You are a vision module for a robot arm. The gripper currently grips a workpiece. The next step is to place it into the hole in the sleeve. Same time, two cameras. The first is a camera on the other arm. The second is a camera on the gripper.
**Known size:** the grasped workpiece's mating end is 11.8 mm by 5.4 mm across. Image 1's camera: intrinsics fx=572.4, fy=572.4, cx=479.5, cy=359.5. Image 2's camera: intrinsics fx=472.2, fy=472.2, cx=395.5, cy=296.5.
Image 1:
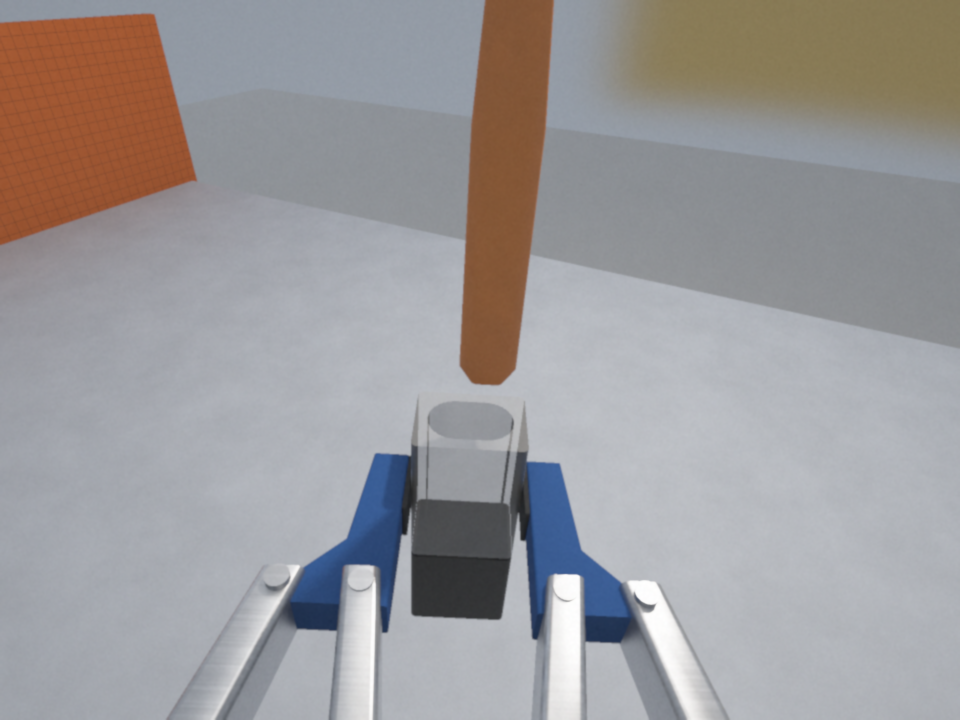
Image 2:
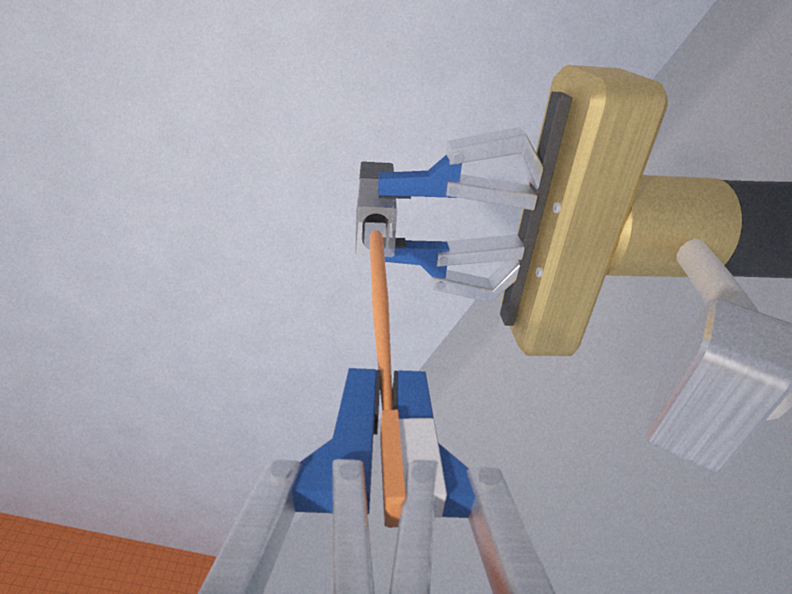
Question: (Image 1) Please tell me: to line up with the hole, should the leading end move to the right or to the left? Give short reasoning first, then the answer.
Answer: Leading end at (486, 380), hole at (470, 420)
Gap along the axis ≈ 11.3 mm
Pushed straight in, it lands at (482, 420)
Its miss has a component of 11.8 px to the right
Scale that way ≈ 4.49 px/mm
Offset = 11.8 / 4.49 = 2.6 mm
Answer: Left
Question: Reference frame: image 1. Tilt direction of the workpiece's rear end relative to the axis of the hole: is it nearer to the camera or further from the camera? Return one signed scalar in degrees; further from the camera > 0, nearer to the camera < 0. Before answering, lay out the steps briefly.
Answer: Leading end at (486, 380)
50 mm back along its center line: (507, 136)
If it were straight, that would be at (509, 133)
The difference has a component of 2.7 px nearer to the camera
At about 1.51 px/mm, that's 2.7 / 1.51 = 1.8 mm
Its rear end leans asin(1.8 / 50) = 2° that way, so its leading end points further from the camera
Answer: -2
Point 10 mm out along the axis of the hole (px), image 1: (473, 384)
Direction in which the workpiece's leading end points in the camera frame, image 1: [-0.06, 0.80, 0.60]
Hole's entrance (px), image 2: (375, 232)
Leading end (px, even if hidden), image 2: (375, 238)
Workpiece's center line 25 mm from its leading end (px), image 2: (377, 267)
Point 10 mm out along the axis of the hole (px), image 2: (375, 242)
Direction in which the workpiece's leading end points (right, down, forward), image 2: [-0.07, -0.57, 0.82]
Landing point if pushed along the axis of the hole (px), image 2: (375, 227)
